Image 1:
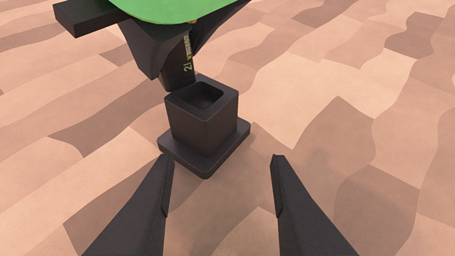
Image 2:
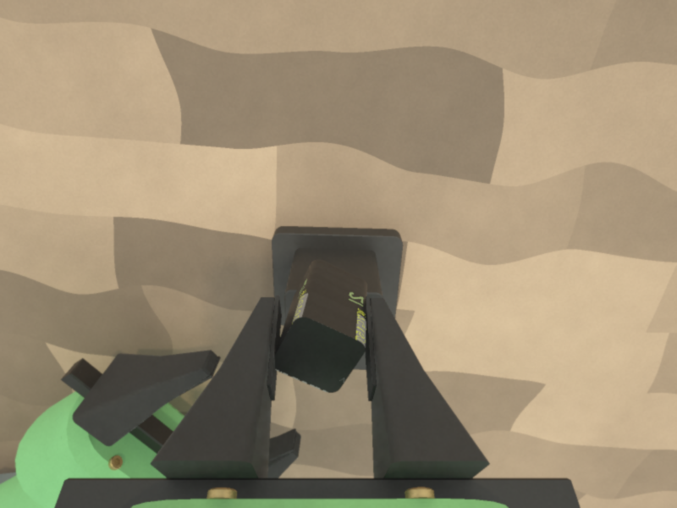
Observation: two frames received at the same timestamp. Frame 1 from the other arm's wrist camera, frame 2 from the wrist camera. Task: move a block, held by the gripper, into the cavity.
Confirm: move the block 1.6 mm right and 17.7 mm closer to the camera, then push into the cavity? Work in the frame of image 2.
Not yet. That move goes the wrong way. Swing the block's rear end 4° right, pivoting on its tip. Turn it 25° counterclockwise, as seen from its rear end. Move the block 1.6 mm right and 17.7 mm farther from the camera. Then push it straight in.
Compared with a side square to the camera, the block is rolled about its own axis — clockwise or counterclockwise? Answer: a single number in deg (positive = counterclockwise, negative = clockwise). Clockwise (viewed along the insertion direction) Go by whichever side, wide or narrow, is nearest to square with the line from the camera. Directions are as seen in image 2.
-17
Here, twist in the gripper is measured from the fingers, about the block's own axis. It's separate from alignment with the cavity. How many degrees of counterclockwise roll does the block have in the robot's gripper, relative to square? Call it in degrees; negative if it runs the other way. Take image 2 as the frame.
-24
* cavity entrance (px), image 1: [201, 94]
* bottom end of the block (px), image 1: [176, 78]
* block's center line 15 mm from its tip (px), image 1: [171, 56]
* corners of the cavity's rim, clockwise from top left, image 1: [176, 96], [199, 79], [226, 92], [203, 111]
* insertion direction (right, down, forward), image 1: [-0.01, 0.68, 0.73]
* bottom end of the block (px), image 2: [329, 293]
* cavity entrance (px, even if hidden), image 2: [332, 332]
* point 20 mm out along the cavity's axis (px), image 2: [331, 374]
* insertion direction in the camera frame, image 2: [0.03, -0.43, 0.90]
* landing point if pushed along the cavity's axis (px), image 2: [329, 286]
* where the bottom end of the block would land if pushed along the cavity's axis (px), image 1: [177, 84]
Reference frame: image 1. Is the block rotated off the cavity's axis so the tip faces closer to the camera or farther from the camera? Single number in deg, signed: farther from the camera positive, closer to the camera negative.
+3
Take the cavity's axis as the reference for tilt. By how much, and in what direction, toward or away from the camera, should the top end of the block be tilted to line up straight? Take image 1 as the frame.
3° away from the camera
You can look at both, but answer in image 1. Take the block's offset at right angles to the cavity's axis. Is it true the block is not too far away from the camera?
No
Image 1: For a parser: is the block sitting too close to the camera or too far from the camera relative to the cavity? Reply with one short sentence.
It is too far from the camera.
